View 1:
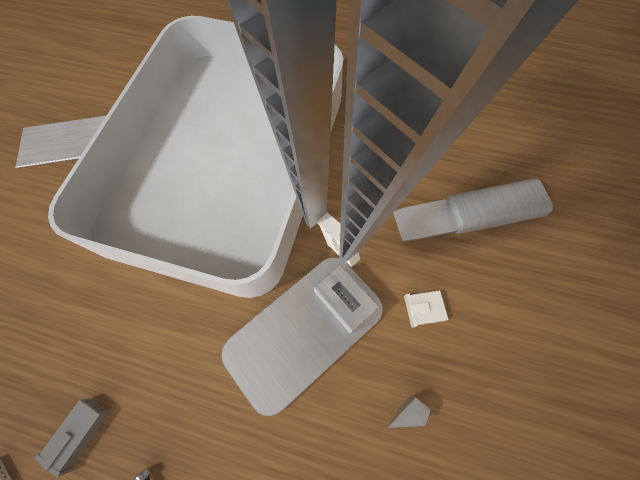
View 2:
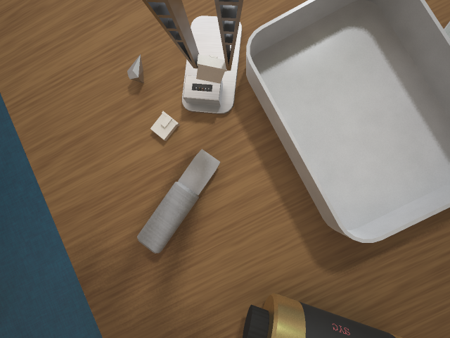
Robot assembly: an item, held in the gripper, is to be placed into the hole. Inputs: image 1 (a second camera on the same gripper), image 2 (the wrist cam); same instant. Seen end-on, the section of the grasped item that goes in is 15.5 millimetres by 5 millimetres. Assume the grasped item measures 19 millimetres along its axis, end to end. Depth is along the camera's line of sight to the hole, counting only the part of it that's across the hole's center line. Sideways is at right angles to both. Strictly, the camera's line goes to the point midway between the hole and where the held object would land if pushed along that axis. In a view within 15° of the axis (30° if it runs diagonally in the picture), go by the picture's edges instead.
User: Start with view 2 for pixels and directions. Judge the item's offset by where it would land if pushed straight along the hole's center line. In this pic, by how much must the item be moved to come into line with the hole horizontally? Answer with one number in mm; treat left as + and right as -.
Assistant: +6.8 mm

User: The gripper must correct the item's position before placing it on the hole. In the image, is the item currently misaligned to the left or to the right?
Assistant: To the right

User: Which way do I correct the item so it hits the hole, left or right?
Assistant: left

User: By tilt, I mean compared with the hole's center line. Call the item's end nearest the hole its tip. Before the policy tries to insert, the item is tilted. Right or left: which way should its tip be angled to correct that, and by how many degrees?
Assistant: Right, 15 degrees

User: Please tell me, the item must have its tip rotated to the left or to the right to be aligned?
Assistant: To the right.

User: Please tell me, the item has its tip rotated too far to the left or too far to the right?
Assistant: Too far to the left.

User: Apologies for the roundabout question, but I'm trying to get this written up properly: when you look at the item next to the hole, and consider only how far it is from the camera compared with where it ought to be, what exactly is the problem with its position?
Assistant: It's too close to the camera

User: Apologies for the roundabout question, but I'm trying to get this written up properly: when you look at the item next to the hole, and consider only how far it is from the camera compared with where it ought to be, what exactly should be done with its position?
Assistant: Move it farther from the camera
